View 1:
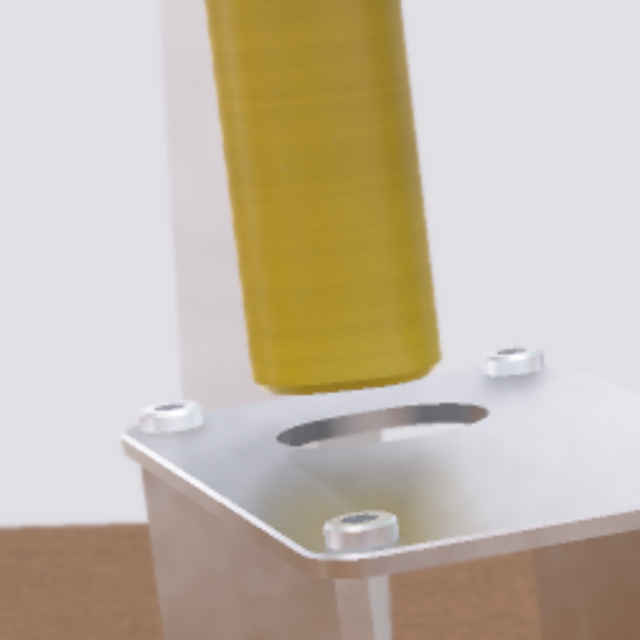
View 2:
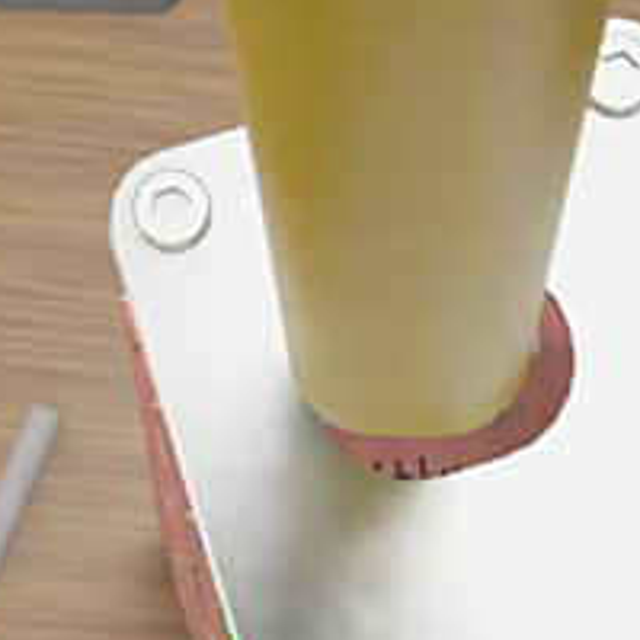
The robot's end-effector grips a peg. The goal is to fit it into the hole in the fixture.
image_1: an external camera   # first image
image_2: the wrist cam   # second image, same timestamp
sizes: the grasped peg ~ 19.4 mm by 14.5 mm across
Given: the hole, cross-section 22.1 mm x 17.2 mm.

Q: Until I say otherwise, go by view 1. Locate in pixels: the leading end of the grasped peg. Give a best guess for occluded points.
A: (348, 380)
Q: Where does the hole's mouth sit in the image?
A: (383, 425)
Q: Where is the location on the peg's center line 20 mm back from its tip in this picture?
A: (324, 184)
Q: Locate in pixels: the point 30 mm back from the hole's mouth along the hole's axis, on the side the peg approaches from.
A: (348, 130)
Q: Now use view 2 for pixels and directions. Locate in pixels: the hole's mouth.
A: (443, 368)
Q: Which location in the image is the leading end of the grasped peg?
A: (408, 348)
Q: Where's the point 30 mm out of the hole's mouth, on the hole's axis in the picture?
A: (453, 260)
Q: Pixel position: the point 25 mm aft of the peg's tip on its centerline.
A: (410, 255)
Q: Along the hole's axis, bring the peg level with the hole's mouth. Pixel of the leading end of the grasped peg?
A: (407, 364)
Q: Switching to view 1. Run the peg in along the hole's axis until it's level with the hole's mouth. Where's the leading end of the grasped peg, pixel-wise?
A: (354, 427)
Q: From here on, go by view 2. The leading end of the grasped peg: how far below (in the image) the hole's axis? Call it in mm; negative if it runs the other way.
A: -0.3
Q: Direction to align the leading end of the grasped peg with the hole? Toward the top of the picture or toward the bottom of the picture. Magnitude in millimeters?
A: down, 0.3 mm
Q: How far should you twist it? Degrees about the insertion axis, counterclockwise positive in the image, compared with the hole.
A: +18
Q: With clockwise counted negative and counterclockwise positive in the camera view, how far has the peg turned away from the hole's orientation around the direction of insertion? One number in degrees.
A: -18°
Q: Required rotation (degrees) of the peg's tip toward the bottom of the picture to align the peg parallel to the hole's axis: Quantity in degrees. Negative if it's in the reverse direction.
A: 0
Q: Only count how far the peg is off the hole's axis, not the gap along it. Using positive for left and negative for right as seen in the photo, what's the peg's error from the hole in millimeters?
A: +3.0 mm
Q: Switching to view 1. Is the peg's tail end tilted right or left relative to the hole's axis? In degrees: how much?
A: 0 deg
